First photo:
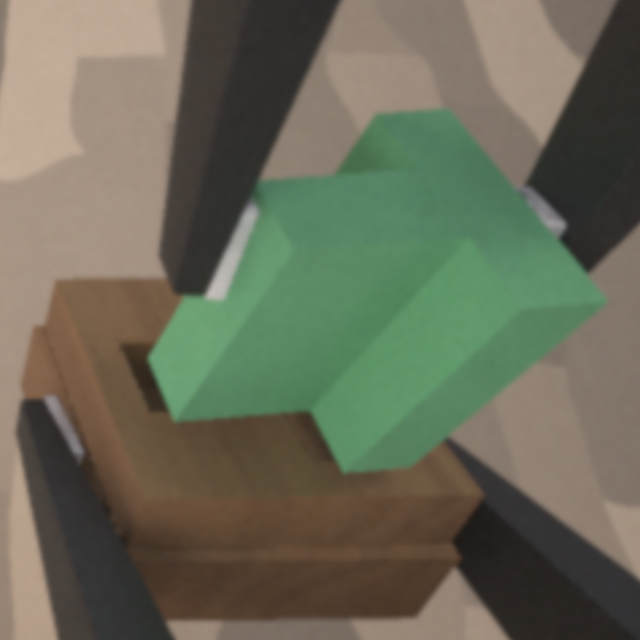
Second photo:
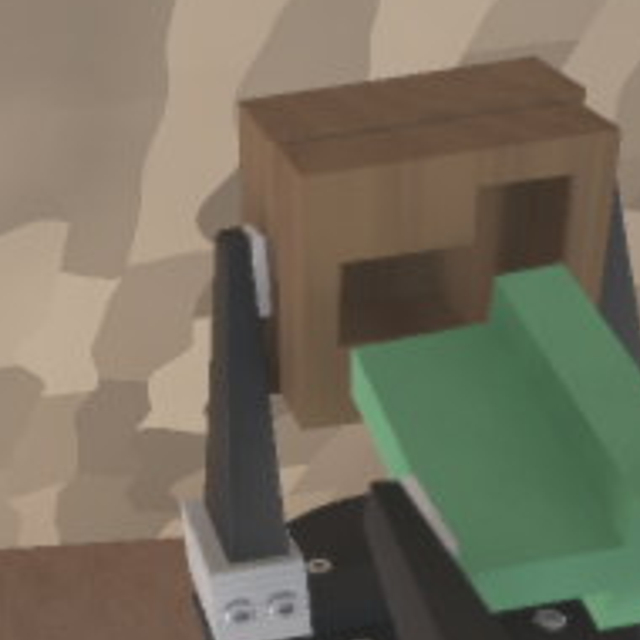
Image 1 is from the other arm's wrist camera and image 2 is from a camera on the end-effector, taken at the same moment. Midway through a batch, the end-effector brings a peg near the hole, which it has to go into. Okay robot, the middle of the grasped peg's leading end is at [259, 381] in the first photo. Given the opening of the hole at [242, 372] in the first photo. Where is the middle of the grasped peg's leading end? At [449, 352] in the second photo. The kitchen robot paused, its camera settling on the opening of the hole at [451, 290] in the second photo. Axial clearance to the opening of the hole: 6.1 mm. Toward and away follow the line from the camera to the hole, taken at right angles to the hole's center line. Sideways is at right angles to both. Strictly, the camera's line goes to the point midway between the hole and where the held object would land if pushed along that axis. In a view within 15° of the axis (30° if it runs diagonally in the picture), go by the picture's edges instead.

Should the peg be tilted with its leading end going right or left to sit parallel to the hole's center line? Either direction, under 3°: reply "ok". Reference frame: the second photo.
Left

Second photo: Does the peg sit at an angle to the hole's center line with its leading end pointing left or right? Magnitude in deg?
Right, 7°

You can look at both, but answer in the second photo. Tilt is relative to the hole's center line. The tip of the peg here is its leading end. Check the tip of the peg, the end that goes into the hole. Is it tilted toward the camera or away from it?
Toward the camera

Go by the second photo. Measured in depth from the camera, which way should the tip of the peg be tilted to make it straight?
Away from the camera

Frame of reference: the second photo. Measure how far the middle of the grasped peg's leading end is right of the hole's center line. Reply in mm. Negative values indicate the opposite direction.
-6.3

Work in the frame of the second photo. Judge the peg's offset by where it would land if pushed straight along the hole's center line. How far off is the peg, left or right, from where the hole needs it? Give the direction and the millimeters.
6.3 mm left

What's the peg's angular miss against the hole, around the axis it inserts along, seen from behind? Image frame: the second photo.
4 degrees counterclockwise

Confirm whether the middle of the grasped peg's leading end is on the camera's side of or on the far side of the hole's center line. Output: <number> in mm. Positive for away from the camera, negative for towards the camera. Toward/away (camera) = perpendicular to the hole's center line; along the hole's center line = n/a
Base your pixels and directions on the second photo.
4.9

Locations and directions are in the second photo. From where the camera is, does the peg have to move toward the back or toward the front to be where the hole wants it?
front
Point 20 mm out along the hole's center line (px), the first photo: [282, 277]
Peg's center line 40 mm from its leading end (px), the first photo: [397, 207]
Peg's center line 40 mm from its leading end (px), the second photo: [574, 574]
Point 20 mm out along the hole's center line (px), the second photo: [512, 359]
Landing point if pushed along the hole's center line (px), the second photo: [433, 332]
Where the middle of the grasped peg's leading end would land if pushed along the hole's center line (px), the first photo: [247, 408]
